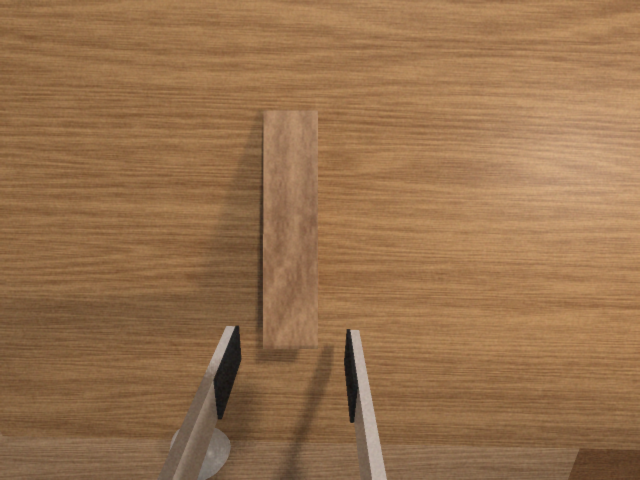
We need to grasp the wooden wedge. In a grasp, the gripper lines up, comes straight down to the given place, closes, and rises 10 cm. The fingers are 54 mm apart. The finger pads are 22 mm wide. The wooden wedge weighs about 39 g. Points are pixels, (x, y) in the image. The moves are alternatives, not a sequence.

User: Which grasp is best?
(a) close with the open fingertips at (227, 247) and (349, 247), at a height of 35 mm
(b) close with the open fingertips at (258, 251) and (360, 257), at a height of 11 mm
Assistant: (b)
